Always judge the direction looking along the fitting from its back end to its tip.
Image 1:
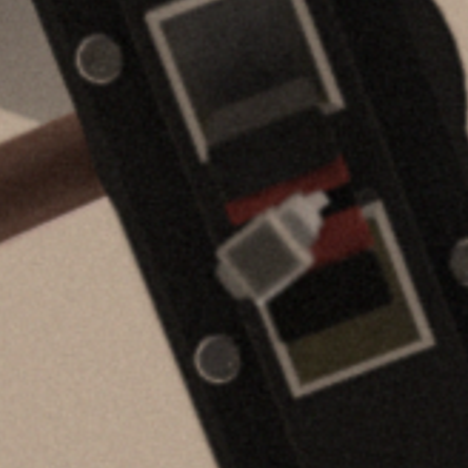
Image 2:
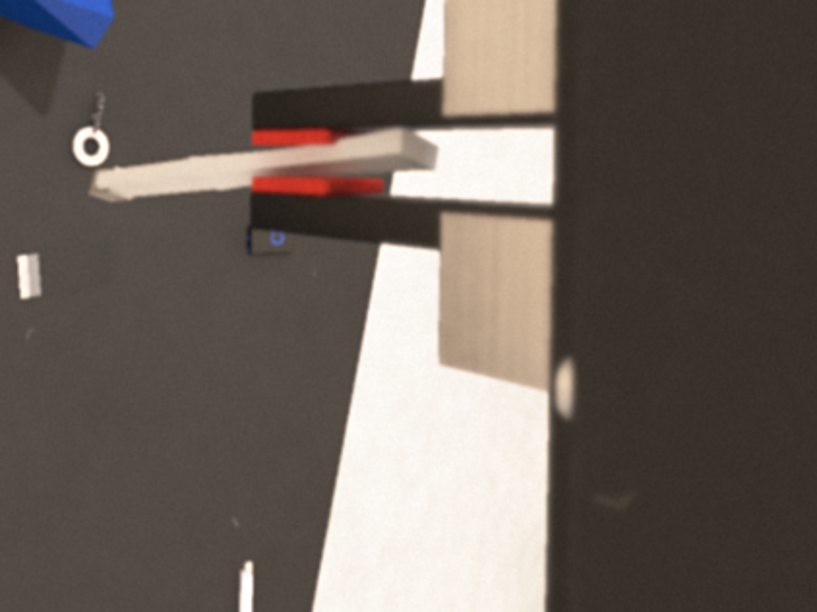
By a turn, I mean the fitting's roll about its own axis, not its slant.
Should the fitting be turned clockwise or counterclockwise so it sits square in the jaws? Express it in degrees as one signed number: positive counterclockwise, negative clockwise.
+18
